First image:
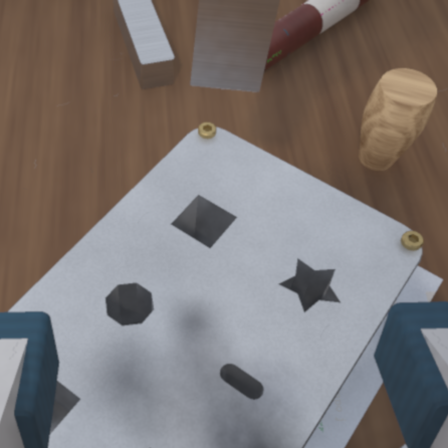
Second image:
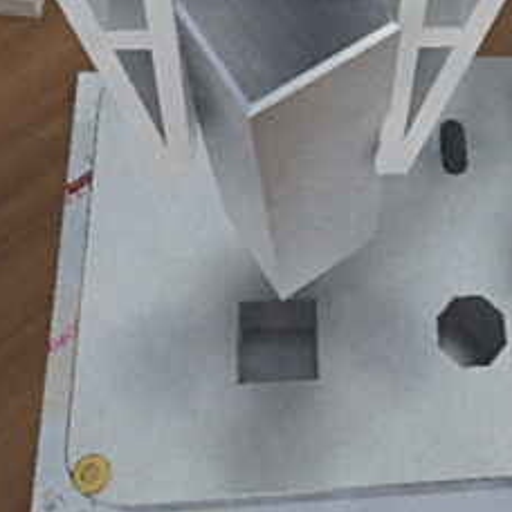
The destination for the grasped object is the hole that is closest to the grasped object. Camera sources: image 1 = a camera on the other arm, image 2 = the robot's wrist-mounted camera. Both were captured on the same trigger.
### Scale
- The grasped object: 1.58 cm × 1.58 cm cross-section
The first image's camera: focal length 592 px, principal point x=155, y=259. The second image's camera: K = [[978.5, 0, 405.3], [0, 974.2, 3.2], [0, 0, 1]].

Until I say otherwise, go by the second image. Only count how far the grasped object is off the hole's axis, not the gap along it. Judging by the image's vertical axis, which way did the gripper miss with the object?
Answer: Up
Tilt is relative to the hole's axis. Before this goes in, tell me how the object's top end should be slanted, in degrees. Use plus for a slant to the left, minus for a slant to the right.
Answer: -3°
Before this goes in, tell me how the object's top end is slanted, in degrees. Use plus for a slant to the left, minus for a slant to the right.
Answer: +3°
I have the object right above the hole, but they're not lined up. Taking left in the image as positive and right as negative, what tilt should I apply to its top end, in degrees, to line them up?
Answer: -3°
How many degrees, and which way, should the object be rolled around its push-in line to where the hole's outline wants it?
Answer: 32° clockwise.
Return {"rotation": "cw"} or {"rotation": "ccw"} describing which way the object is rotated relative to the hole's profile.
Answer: {"rotation": "ccw"}
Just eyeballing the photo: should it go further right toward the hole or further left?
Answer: It should go further left.
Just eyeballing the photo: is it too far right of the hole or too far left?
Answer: It's too far right.
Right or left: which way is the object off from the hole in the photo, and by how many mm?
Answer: Right, 3.1 mm
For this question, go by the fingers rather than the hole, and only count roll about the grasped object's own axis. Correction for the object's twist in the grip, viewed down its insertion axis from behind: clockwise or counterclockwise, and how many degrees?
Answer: Clockwise 32°
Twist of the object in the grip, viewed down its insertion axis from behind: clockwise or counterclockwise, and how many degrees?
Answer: Counterclockwise 32°
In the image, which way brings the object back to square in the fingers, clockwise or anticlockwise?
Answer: clockwise
